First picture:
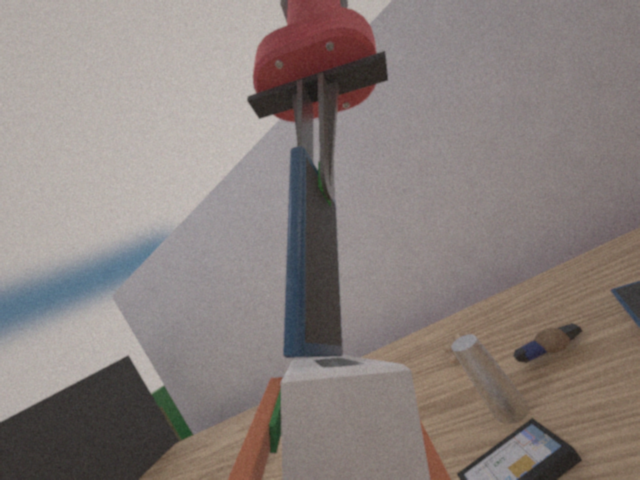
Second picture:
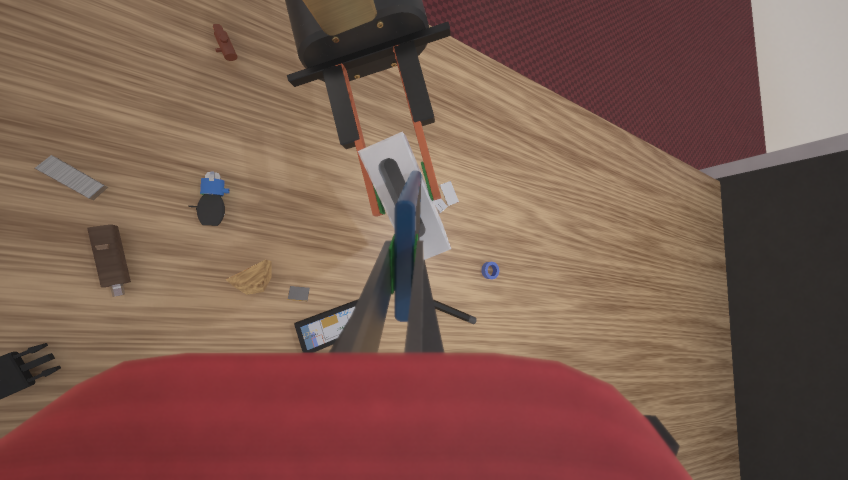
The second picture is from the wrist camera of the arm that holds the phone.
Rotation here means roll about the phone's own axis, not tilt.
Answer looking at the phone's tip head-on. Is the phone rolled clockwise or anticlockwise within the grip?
Anticlockwise

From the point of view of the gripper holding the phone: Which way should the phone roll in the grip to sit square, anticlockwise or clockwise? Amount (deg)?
2° anticlockwise

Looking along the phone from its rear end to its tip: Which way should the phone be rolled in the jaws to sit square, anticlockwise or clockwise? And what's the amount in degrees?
2° anticlockwise
